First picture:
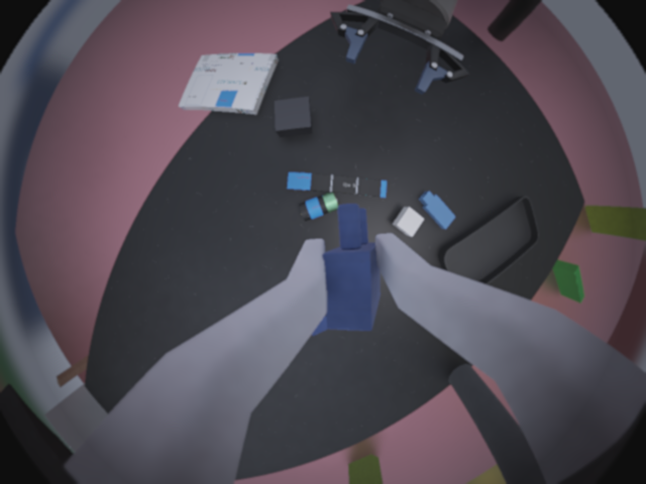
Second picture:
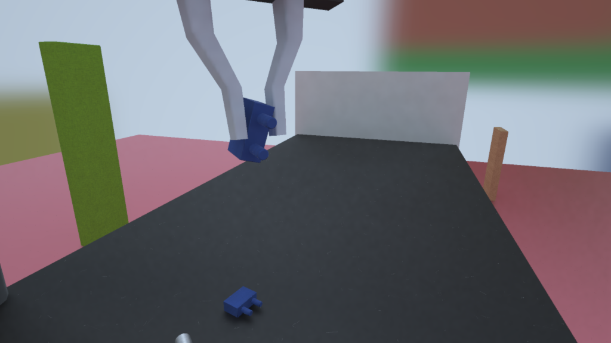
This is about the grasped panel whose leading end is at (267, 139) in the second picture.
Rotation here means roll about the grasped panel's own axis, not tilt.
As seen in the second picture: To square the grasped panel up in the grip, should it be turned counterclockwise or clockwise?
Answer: counterclockwise

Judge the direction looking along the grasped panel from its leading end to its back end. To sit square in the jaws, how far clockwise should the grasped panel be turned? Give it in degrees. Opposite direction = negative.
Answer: -16

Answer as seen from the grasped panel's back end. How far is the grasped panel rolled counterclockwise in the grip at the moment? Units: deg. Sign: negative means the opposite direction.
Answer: 16
